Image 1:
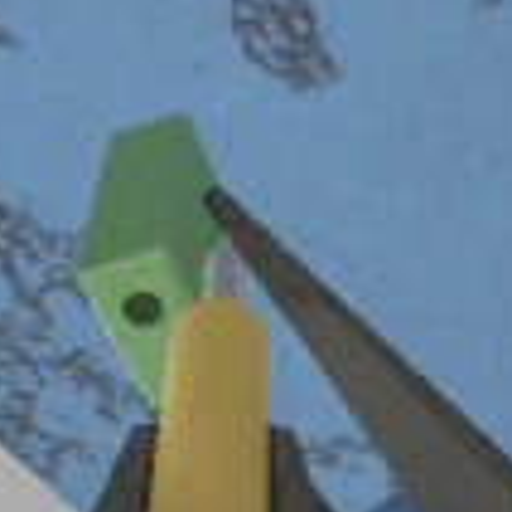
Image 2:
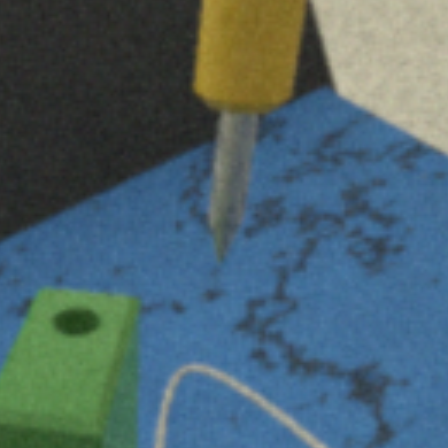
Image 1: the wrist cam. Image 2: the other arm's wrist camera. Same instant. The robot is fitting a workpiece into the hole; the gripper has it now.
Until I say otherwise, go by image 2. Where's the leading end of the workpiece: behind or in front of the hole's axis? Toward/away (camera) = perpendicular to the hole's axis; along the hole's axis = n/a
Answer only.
Behind

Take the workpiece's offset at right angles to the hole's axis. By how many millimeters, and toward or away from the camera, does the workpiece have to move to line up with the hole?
10.8 mm toward the camera.

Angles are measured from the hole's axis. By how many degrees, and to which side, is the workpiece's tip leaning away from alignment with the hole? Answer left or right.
3 degrees, left

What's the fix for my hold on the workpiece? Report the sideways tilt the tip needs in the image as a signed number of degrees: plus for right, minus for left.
3°

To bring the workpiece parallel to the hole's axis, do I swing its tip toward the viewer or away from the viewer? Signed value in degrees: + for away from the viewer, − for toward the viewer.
4

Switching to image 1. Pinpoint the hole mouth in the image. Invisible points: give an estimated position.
(143, 309)

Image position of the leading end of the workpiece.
(226, 235)

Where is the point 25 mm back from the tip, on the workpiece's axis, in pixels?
(220, 326)

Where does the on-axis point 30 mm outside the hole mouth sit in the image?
(123, 434)

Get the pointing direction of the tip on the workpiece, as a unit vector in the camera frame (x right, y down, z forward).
[0.01, -0.49, 0.87]

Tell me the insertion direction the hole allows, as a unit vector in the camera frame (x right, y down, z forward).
[0.02, -0.55, 0.83]

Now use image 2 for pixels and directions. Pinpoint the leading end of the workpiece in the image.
(220, 262)

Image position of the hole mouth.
(76, 321)

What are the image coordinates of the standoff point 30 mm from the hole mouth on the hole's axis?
(71, 138)

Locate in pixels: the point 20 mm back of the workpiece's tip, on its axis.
(235, 143)

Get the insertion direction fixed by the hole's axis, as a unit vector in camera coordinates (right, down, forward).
[0.01, 0.83, 0.56]

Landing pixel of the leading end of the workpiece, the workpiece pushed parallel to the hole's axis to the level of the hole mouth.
(217, 289)

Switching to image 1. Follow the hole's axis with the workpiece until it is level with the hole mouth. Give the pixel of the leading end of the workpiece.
(227, 217)

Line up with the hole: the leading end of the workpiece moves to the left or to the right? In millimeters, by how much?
12.4 mm left
